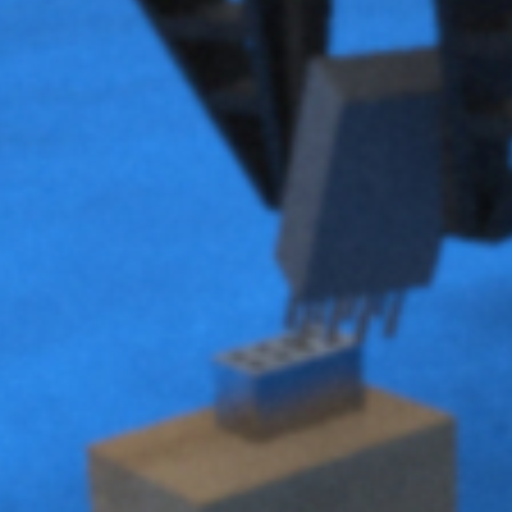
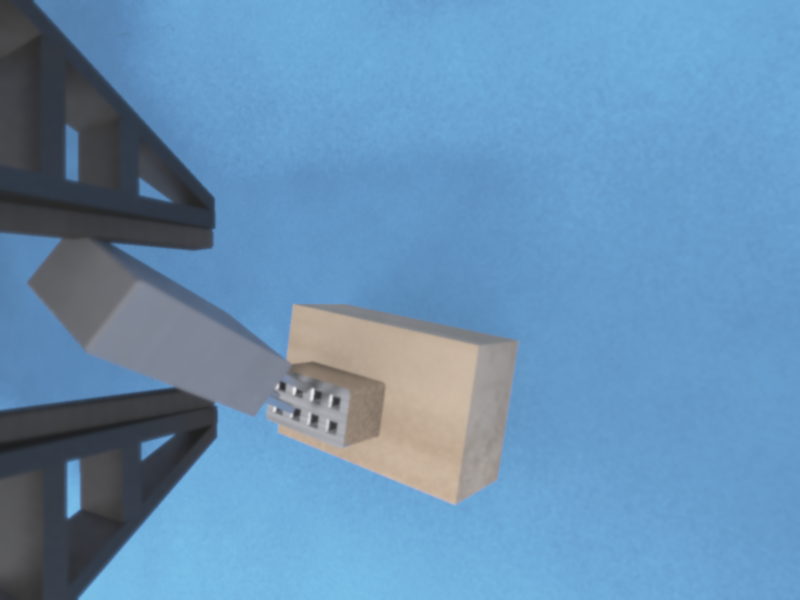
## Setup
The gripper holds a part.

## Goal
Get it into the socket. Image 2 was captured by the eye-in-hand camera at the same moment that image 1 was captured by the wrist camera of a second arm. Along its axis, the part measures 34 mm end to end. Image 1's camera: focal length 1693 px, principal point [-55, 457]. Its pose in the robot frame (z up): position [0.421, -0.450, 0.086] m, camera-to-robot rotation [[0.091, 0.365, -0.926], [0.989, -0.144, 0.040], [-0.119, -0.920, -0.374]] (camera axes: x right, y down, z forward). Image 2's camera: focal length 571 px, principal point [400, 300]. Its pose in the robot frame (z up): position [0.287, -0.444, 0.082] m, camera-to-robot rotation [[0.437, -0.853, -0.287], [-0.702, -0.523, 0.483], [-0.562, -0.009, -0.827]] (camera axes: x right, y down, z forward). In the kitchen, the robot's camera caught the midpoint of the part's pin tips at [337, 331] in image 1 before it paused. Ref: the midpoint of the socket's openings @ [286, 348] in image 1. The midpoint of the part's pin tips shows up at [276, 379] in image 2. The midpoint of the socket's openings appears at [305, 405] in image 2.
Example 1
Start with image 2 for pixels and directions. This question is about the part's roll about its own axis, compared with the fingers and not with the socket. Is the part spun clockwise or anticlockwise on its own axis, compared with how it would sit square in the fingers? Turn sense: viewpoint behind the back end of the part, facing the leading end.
clockwise

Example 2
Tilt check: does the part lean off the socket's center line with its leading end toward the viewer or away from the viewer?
away

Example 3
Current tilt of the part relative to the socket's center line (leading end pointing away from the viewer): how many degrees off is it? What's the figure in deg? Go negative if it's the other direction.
13.6
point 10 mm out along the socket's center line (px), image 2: [251, 416]
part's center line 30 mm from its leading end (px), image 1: [392, 101]

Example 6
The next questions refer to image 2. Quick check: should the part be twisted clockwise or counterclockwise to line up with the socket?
counterclockwise
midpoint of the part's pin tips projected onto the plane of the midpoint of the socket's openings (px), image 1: [337, 342]

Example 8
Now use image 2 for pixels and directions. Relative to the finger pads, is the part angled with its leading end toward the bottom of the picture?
yes
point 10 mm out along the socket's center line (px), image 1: [282, 262]
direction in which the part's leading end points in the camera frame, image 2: [0.39, 0.40, 0.83]
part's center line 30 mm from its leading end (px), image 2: [108, 296]

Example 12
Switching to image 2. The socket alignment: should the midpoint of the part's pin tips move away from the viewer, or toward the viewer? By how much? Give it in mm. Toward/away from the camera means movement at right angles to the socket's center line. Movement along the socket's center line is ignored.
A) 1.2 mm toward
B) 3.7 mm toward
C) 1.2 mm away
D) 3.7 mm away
B

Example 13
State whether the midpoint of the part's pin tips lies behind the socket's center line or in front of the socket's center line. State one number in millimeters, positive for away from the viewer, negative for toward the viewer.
3.7

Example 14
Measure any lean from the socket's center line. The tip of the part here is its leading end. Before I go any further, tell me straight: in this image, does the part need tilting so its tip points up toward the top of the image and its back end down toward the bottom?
Yes

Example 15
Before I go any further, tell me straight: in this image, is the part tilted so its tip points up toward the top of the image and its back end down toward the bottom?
No

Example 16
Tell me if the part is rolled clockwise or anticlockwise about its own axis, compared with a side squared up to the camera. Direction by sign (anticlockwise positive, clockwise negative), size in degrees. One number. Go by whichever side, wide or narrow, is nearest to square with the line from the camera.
-10.5
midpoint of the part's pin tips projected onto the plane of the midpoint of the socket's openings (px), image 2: [283, 378]
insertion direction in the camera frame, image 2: [0.56, 0.01, 0.83]

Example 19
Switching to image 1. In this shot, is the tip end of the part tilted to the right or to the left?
It's tilted to the left.
